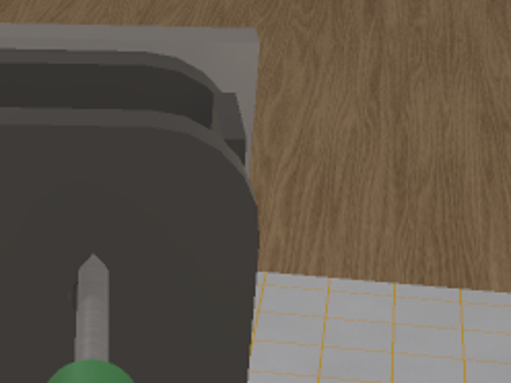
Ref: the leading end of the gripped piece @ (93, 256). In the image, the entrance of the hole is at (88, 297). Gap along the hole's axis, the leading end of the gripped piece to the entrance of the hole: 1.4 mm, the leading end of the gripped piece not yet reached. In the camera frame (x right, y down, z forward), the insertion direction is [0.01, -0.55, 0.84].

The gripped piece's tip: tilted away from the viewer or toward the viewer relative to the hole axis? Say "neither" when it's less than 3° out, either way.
neither
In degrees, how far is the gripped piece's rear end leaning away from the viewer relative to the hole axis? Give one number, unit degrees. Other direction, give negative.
1
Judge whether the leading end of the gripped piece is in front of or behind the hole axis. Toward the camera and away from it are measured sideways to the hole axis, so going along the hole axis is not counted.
In front
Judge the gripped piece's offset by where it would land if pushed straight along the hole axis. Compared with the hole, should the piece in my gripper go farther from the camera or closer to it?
It should go farther from the camera.
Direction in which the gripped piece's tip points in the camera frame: [0.02, -0.56, 0.83]
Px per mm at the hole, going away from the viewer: 7.0
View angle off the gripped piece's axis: 23°
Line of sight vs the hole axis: 24°
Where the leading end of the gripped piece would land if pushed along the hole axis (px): (93, 252)
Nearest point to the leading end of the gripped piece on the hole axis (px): (88, 301)
